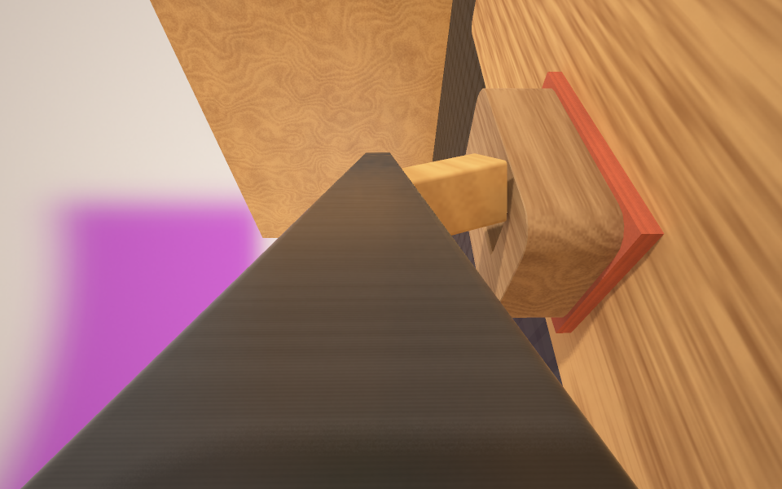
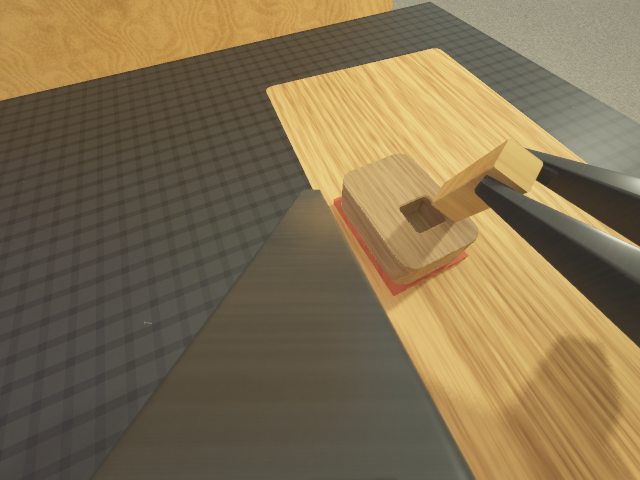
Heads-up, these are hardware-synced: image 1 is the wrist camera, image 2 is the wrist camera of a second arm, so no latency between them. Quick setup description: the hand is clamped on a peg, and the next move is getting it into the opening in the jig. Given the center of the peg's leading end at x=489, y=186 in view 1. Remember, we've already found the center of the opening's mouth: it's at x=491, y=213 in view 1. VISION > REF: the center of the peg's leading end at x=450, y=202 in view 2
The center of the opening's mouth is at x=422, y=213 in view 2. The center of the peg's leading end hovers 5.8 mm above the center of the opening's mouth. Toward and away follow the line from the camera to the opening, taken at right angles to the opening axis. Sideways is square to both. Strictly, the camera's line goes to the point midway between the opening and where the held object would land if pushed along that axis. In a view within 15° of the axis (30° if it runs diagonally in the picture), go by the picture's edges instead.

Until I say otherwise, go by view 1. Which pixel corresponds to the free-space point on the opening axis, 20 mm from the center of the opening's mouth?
x=442, y=213
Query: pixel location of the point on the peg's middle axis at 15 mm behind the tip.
x=451, y=195
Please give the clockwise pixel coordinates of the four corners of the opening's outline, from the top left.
x=493, y=170, x=505, y=215, x=490, y=255, x=480, y=212
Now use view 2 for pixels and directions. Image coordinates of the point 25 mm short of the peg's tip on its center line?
x=478, y=186
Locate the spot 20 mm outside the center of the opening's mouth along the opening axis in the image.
x=433, y=194
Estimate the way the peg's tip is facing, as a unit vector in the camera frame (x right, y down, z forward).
[-0.16, 0.22, 0.96]
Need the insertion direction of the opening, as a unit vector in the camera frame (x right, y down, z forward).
[0.02, 0.49, 0.87]
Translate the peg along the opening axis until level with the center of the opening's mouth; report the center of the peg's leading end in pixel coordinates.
x=446, y=207
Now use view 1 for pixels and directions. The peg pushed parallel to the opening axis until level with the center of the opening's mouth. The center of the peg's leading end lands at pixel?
x=505, y=186
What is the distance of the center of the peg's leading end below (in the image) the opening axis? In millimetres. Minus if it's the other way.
-10
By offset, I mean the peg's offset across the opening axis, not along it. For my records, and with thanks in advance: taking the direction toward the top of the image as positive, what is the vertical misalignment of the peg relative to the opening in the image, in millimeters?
+10 mm
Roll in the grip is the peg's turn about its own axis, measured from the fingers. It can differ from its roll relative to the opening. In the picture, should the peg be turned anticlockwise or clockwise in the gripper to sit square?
clockwise
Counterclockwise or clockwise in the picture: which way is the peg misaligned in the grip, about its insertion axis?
counterclockwise
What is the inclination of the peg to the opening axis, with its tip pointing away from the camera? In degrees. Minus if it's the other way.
+16
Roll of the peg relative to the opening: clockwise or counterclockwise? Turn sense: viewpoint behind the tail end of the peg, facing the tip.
counterclockwise
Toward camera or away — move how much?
15 mm away from the camera.
